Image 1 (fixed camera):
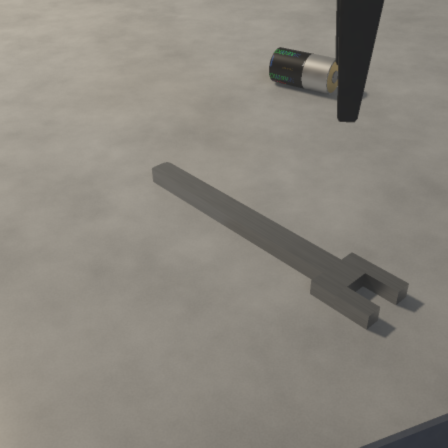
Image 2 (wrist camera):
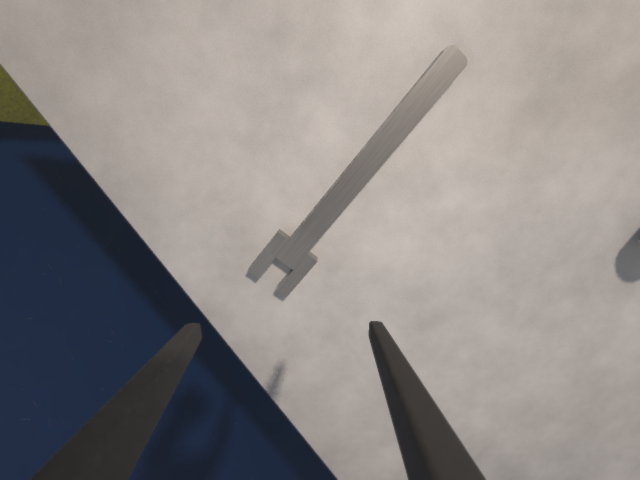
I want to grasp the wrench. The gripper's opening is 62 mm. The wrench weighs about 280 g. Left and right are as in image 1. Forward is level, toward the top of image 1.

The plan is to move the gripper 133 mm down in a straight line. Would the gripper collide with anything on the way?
Yes
